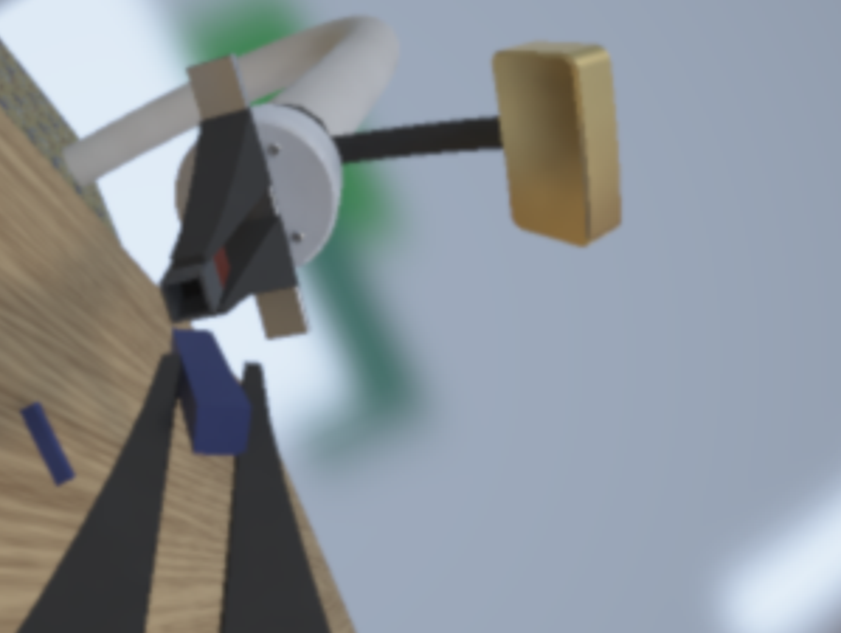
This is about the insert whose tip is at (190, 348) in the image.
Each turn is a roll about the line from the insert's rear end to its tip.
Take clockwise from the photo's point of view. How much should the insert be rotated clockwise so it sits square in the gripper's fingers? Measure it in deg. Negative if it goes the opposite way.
0
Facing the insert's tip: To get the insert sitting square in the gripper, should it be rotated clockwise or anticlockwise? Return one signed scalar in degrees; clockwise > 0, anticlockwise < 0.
0
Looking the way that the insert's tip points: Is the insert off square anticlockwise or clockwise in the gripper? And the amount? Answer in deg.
0°
